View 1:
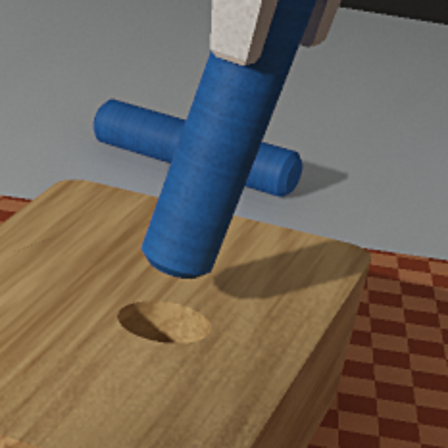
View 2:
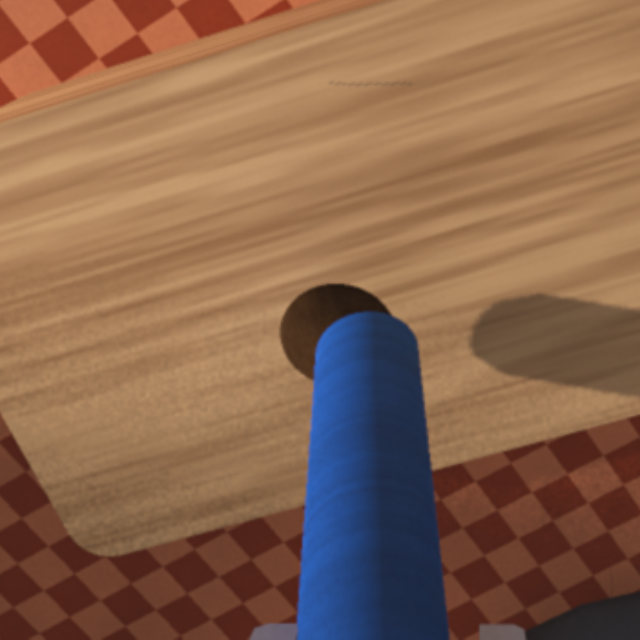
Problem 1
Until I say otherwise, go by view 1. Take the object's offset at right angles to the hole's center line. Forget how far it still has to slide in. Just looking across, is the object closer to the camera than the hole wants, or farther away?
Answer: farther away
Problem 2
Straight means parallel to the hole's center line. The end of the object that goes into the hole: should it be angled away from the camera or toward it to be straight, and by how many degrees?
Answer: Away from the camera, 3°
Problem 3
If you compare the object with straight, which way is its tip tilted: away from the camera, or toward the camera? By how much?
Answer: Toward the camera, 3 degrees
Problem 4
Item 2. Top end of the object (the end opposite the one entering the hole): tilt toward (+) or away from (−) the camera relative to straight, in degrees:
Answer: -3°
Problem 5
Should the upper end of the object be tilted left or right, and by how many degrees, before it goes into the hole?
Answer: Left, 10 degrees
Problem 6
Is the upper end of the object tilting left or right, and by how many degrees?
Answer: Right, 10 degrees
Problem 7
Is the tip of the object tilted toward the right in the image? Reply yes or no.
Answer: no
